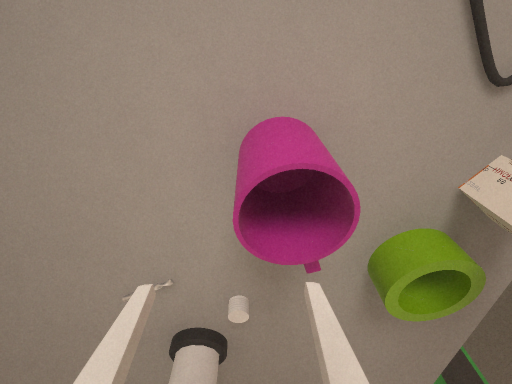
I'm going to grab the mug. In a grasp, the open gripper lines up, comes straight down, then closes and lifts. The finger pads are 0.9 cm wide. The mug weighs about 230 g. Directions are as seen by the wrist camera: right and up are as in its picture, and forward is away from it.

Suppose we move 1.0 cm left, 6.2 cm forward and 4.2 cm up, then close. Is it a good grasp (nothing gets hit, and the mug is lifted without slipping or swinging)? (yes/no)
yes

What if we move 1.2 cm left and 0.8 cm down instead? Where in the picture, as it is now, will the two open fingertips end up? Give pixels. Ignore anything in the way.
[129, 305] and [279, 303]

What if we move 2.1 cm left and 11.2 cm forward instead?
[181, 241] and [259, 241]

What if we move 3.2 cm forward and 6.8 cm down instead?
[175, 380] and [293, 377]

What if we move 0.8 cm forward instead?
[160, 282] and [301, 280]

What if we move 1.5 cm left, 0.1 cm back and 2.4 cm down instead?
[121, 341] and [273, 338]

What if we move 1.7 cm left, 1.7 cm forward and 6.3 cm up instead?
[136, 160] and [268, 160]

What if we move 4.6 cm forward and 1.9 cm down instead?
[182, 290] and [291, 288]

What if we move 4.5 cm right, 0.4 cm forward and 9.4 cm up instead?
[248, 94] and [392, 95]
